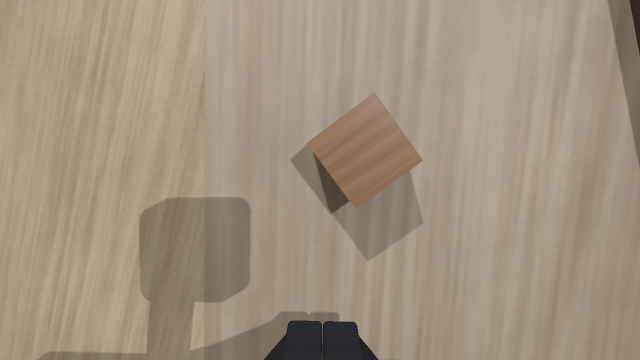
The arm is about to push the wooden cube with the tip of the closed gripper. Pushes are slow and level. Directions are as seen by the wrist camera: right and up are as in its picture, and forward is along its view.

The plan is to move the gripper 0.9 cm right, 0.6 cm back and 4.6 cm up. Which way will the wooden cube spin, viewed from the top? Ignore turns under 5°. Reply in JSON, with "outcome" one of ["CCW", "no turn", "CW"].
{"outcome": "no turn"}
